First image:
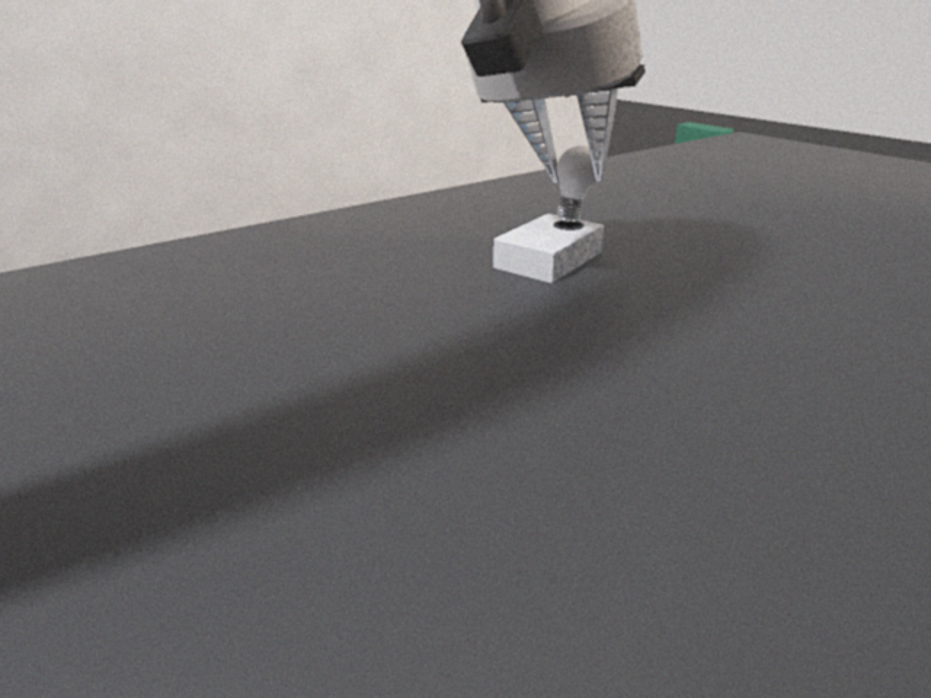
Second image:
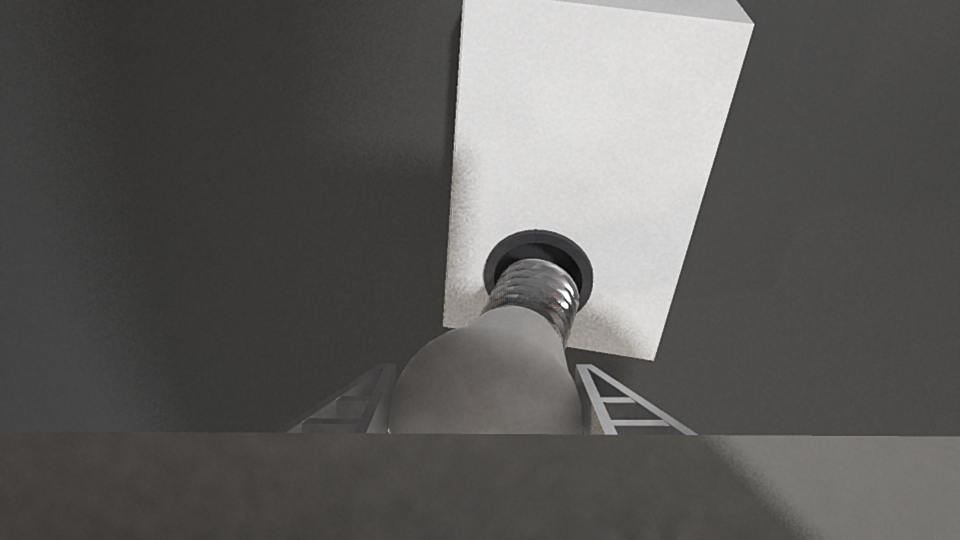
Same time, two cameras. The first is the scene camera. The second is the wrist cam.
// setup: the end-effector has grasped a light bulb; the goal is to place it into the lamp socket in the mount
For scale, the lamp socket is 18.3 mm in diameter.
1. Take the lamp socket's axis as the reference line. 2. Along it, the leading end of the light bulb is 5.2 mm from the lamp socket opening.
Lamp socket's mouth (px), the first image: [568, 224]
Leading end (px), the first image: [568, 217]
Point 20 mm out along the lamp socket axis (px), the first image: [570, 196]
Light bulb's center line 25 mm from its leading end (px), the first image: [575, 183]
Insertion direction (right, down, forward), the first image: [0.01, 0.87, 0.48]
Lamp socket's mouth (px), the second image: [537, 280]
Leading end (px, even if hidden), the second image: [538, 292]
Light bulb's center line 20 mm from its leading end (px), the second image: [512, 356]
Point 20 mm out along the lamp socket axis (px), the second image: [528, 342]
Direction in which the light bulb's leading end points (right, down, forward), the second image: [0.30, -0.53, 0.79]
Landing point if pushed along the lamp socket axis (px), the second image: [540, 278]
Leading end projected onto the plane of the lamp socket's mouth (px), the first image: [567, 224]
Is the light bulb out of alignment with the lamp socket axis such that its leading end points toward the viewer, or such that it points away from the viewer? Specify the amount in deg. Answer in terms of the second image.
1 degree toward
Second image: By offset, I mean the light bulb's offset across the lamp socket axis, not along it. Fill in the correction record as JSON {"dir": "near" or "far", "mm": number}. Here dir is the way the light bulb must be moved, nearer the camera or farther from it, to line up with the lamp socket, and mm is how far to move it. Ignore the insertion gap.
{"dir": "far", "mm": 1}
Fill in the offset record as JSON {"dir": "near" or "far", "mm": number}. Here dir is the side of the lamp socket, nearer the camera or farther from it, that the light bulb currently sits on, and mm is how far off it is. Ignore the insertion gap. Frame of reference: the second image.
{"dir": "near", "mm": 1}
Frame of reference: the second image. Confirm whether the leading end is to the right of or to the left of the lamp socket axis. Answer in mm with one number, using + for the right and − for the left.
0
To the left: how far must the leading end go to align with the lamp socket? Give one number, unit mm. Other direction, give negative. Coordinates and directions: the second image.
0
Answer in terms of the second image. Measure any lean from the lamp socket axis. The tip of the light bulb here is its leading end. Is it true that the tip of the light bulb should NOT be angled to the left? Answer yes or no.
no
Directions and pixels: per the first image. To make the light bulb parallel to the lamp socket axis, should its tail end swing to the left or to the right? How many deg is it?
8 degrees left
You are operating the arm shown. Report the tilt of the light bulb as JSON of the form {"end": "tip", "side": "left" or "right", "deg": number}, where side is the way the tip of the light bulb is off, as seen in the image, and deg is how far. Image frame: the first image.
{"end": "tip", "side": "left", "deg": 8}
